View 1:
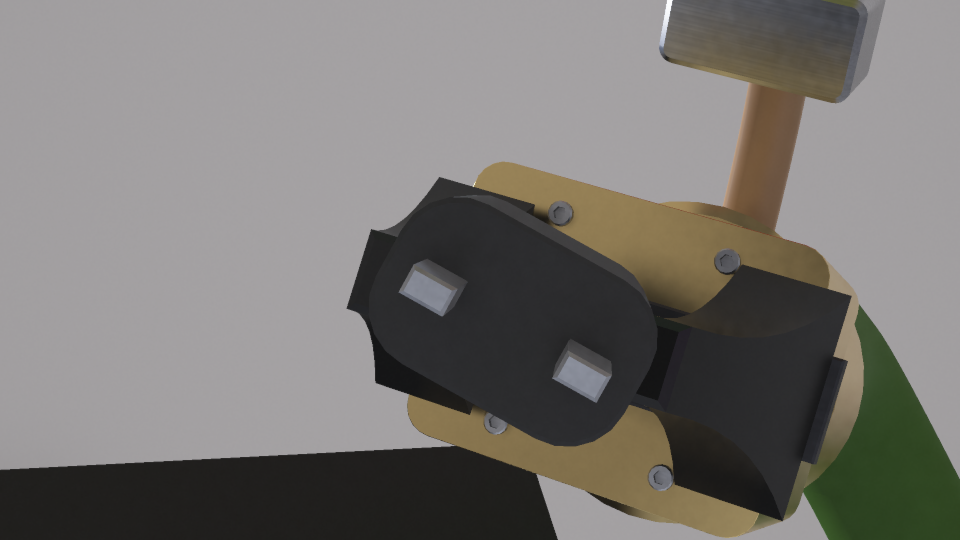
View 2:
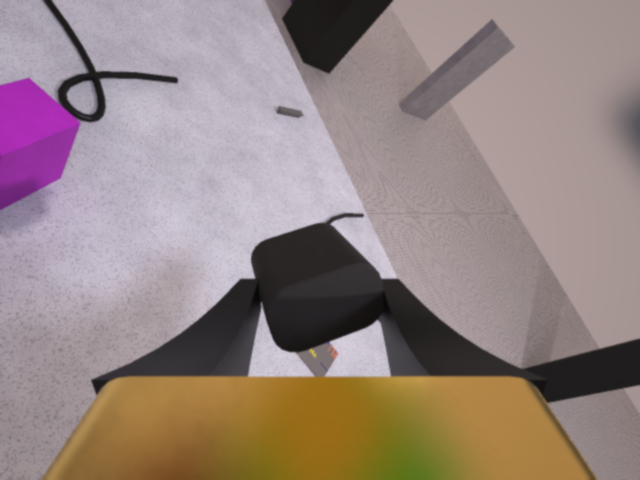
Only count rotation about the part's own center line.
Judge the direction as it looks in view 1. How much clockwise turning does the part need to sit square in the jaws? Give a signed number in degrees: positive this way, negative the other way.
-13
